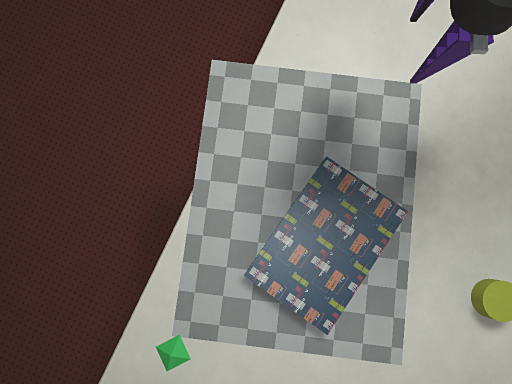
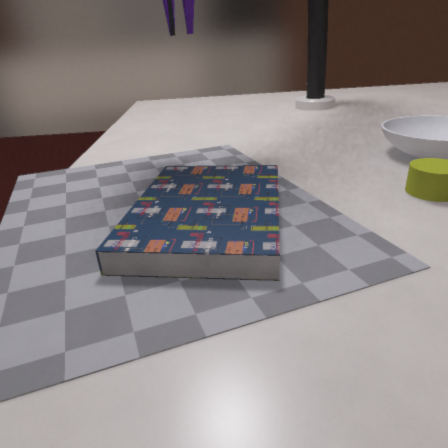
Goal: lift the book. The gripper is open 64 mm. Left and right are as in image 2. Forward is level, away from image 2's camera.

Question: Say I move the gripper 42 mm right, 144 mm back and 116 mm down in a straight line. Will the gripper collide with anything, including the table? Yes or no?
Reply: No
